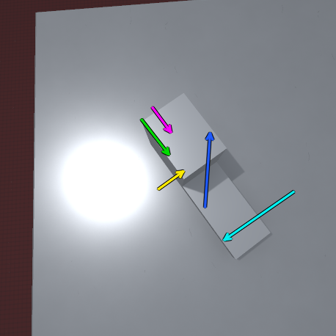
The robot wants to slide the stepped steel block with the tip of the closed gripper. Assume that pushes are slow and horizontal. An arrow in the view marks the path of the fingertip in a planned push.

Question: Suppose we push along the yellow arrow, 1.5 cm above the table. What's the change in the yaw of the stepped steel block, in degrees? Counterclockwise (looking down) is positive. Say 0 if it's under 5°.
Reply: 0

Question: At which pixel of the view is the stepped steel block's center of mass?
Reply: (193, 162)

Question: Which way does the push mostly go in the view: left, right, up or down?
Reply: right

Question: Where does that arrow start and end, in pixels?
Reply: From (158, 189) to (183, 171)
